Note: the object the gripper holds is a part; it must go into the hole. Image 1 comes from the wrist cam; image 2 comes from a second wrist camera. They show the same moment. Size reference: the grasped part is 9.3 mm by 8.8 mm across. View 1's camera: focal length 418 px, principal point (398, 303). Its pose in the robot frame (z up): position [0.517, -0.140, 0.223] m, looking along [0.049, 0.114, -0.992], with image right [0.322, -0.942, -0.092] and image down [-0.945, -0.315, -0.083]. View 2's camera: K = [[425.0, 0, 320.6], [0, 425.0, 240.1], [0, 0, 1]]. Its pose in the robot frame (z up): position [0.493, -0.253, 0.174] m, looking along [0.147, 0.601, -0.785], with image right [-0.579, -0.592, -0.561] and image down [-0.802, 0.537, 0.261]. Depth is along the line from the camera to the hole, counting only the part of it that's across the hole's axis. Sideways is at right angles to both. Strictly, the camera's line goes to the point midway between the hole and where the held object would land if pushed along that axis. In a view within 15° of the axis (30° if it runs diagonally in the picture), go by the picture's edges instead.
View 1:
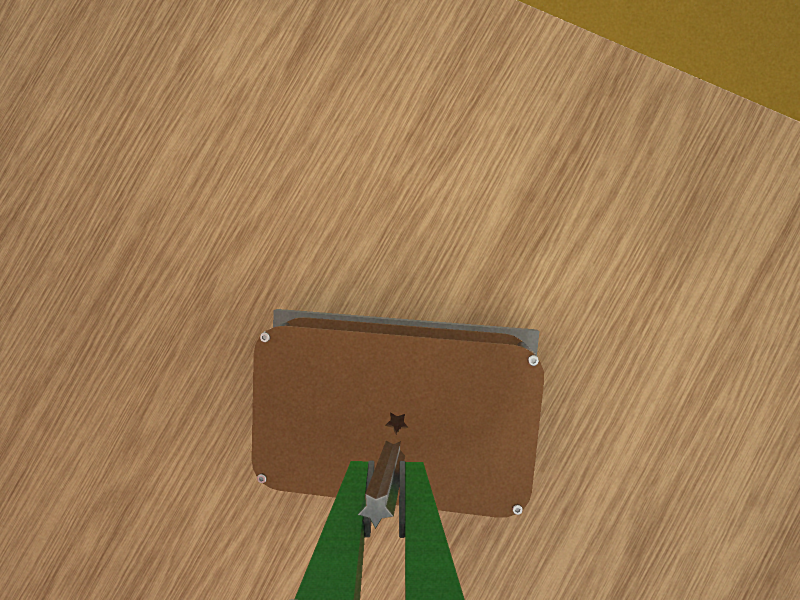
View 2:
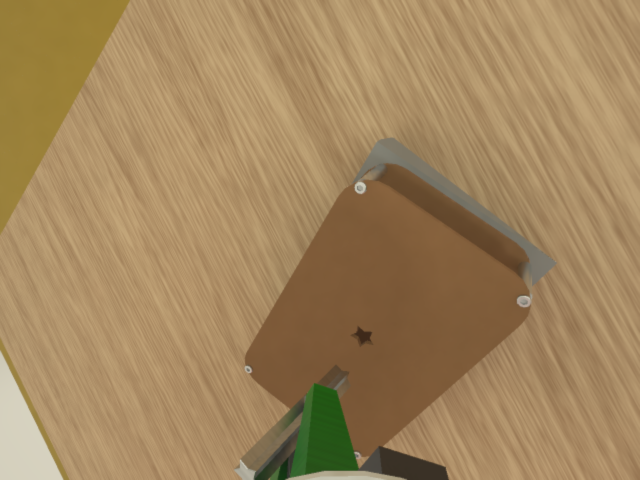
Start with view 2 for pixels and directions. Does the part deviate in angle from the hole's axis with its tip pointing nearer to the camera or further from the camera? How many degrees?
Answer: 2° further
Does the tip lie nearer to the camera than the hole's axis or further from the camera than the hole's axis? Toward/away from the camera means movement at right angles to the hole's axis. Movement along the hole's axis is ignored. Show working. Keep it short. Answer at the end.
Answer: View 2: tip at (341, 376), hole at (362, 337)
View 1: tip at (393, 451), hole at (396, 422)
Let g be the gap along the axis, d the offset away from view 2's camera, and s the offset to the right in view 2
s ≈ 0.2 mm
In view 2 it looks 16.1 mm out along the axis: 0.65 g + 0.76 d = 16.1
In view 1 it looks 1.5 mm across the axis (right is positive): -0.95 d + 0.32 s = 1.5
Solving: g = 26.5 mm, d = -1.5 mm
Final answer: nearer
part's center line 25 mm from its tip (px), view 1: (386, 474)
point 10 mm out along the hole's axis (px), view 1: (394, 432)
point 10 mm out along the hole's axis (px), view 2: (354, 351)
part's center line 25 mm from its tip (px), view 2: (302, 417)
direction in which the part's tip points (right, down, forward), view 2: [0.53, -0.27, 0.80]
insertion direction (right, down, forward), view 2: [0.41, -0.39, 0.83]
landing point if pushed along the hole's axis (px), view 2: (364, 334)
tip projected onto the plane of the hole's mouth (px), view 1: (400, 423)
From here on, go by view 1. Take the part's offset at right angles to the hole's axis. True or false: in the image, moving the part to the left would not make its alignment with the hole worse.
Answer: True
